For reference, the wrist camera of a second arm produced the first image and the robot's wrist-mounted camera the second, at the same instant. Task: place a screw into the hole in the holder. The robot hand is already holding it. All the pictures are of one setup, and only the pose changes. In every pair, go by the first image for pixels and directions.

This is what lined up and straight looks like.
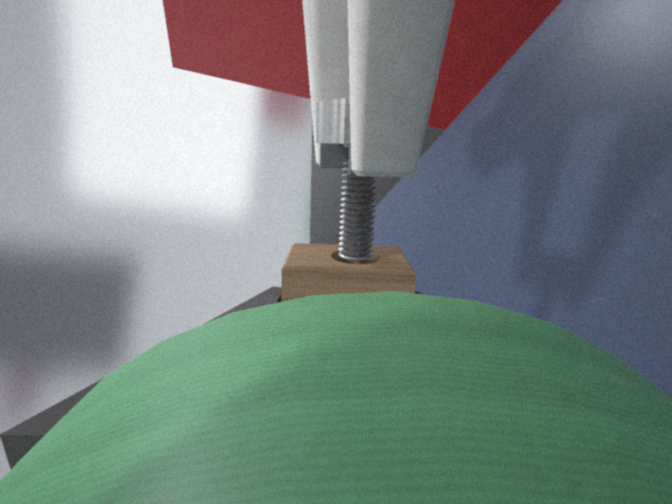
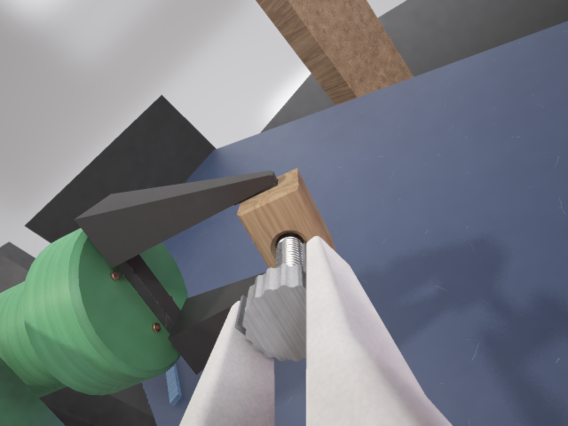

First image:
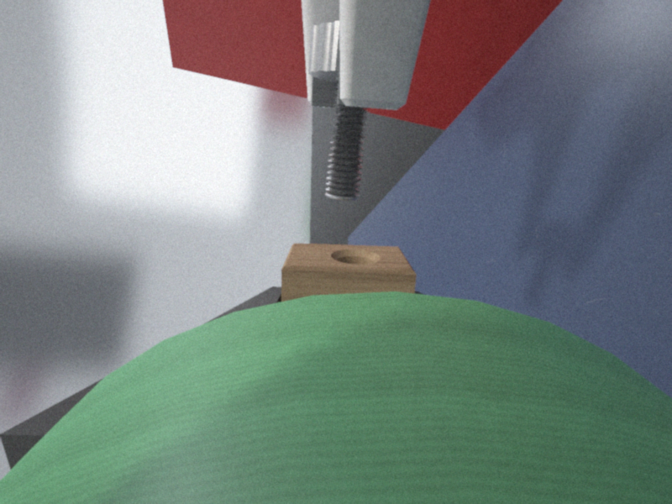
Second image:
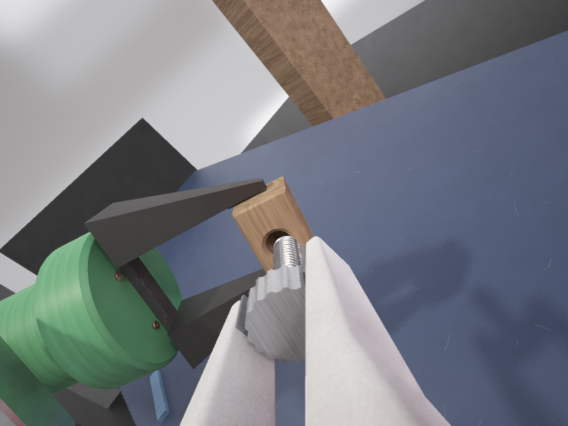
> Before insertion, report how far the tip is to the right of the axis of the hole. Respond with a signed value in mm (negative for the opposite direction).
-5.7
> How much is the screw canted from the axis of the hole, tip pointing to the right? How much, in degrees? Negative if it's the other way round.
-4
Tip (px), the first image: (342, 197)

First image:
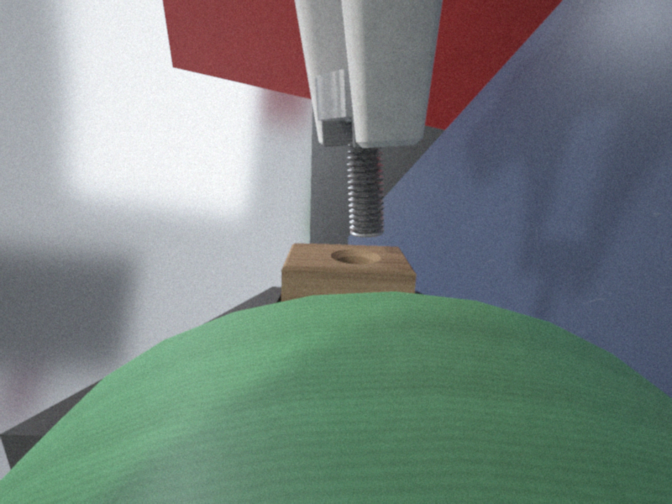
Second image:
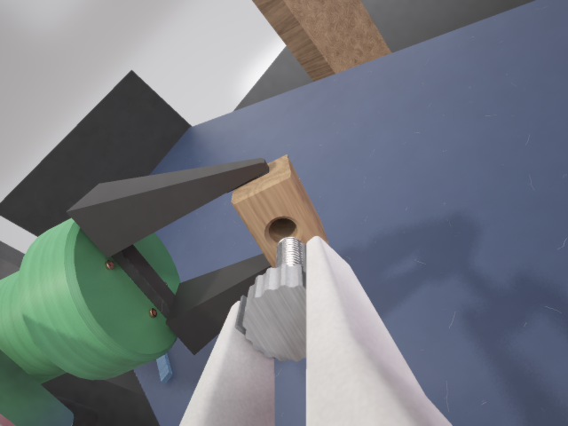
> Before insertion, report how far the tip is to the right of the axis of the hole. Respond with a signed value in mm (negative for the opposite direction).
3.5
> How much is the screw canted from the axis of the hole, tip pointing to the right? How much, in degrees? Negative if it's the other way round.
5
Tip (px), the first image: (367, 232)

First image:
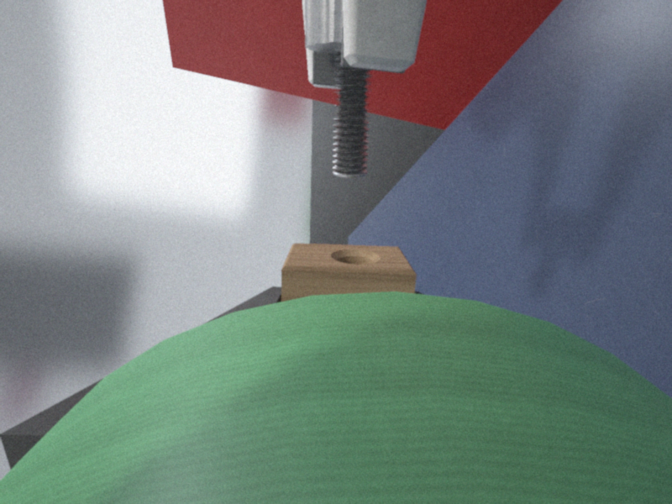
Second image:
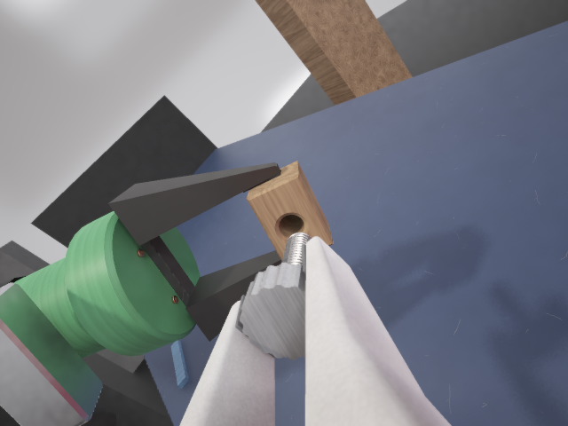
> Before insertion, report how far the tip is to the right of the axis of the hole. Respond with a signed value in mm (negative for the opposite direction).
-3.4
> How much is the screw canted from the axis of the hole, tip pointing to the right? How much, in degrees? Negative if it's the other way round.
1
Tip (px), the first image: (349, 174)
